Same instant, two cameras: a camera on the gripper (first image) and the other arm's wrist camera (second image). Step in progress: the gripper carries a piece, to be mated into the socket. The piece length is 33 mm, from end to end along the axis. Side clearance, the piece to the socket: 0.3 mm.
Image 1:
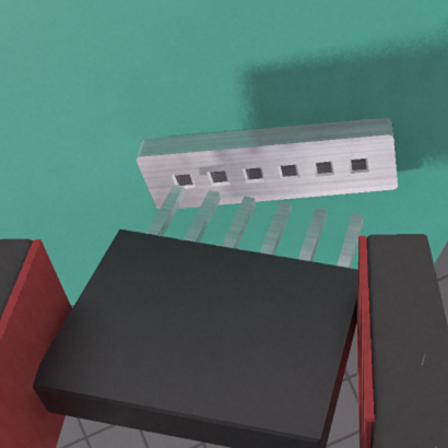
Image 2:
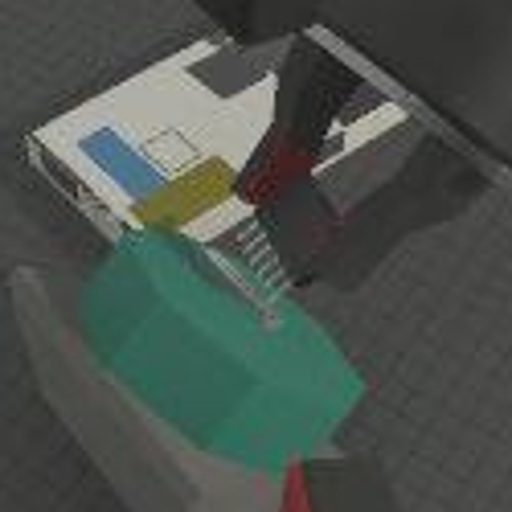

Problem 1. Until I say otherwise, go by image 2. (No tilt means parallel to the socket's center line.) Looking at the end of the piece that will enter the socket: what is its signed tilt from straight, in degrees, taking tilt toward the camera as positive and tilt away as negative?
-6°
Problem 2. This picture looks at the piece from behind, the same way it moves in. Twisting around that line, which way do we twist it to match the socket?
Counterclockwise.
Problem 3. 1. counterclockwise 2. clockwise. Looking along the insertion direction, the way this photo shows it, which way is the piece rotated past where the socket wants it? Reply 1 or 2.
2
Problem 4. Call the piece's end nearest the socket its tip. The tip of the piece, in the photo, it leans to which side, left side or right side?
left
